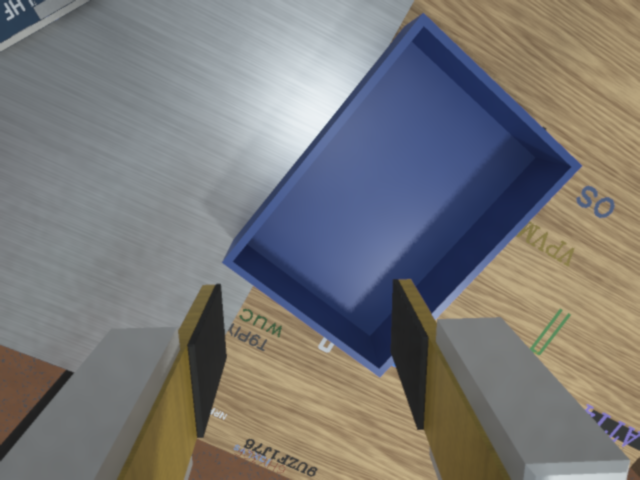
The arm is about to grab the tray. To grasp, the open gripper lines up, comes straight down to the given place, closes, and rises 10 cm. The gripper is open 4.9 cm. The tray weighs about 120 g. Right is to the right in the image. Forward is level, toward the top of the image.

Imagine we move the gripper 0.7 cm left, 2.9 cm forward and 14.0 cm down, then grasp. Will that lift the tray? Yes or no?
Yes
